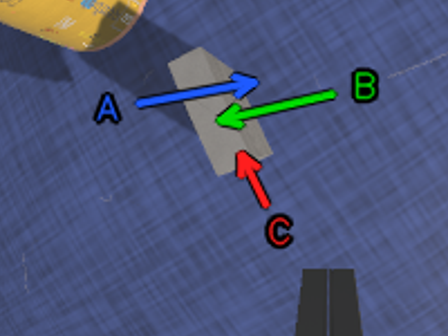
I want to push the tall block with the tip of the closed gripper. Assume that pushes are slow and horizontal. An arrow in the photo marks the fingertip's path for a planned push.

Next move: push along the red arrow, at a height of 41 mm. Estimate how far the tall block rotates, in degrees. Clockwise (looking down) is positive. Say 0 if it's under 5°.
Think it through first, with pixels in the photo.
The push goes from (266, 204) to (241, 155).
In the photo, it goes mostly up.
The center of mass is at (226, 114). Projected to the push's height, it's at (220, 113).
The push's line passes through the center of mass.
Pushing up, through the center of mass, slides it with almost no turn.
Answer: 0
